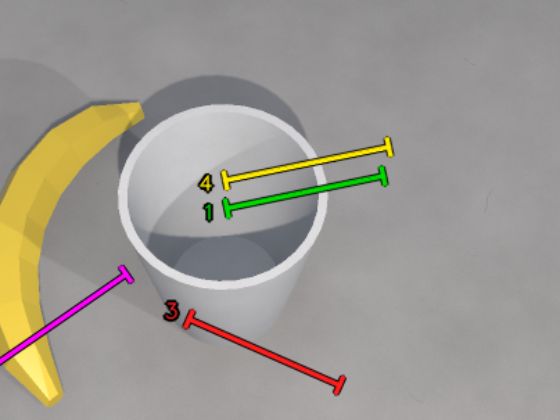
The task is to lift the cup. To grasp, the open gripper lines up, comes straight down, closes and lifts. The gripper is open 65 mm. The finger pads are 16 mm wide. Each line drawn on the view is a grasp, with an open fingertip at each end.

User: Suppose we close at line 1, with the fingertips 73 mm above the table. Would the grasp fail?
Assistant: No.
